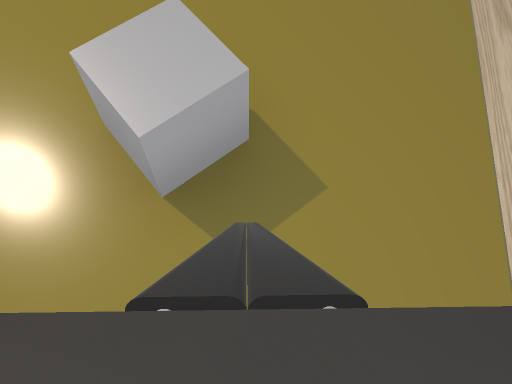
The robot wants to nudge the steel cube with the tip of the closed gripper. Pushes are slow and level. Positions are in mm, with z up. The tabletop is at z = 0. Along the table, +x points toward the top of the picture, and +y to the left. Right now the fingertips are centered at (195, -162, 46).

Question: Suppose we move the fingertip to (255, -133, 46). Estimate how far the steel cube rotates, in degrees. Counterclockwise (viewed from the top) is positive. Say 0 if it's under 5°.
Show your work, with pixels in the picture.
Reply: The push goes from (246, 230) to (173, 89).
In the picture, it goes mostly up.
The center of mass is at (168, 100). Projected to the push's height, it's at (160, 69).
The push's line passes through the center of mass.
Pushing up, through the center of mass, slides it with almost no turn.
Answer: 0

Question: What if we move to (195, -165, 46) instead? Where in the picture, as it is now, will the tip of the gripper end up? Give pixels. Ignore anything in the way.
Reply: (255, 230)
